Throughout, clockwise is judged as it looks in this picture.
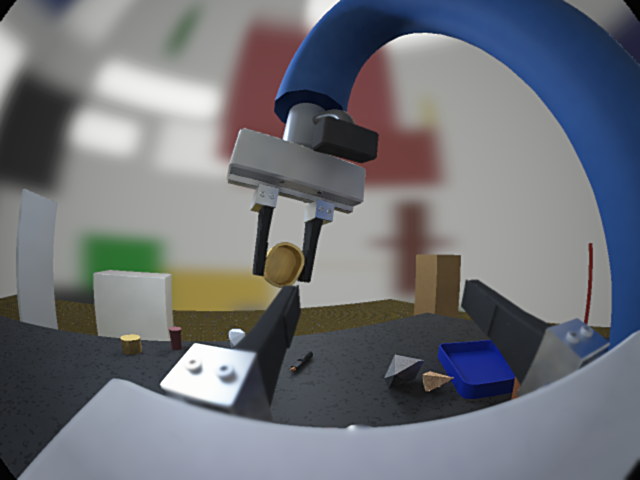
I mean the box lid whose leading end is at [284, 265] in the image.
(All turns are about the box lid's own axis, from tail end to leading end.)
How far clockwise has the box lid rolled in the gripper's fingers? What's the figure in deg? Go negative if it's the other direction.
18.8
